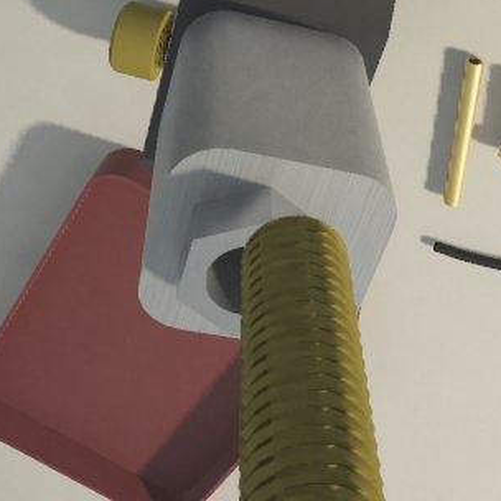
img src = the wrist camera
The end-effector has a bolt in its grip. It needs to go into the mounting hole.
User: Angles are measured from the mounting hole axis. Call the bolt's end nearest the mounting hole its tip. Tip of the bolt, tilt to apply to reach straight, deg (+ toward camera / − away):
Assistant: 4°

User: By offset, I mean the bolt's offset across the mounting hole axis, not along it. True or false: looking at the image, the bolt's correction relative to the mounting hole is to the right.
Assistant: False

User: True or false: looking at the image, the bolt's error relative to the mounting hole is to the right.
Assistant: True

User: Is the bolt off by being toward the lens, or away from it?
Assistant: Toward the lens, 25.6 mm.

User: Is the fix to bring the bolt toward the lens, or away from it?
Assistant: Away from the lens, 25.6 mm.

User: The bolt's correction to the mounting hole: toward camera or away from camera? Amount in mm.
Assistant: Away from camera, 25.6 mm.
